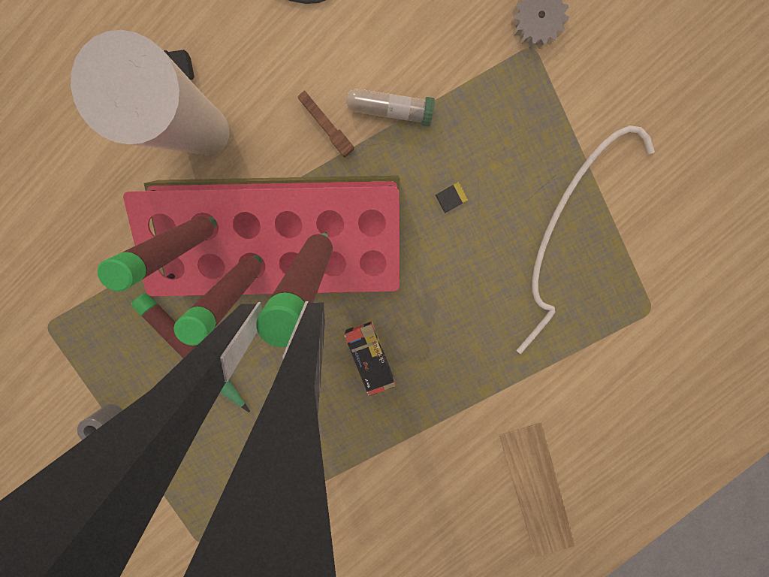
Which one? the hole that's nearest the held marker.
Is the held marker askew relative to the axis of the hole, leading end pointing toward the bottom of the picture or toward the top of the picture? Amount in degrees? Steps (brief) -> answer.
Leading end at (325, 233)
50 mm back along its center line: (315, 254)
If it were straight, that would be at (315, 253)
The difference has a component of 0.4 px toward the bottom of the picture
At about 1.73 px/mm, that's 0.4 / 1.73 = 0.2 mm
Its back end leans asin(0.2 / 50) = 0° that way
So: 0°
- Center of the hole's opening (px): (330, 224)
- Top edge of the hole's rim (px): (329, 210)
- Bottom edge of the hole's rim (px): (330, 237)
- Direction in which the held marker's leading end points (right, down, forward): [-0.02, -0.36, 0.93]
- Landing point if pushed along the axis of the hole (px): (329, 225)
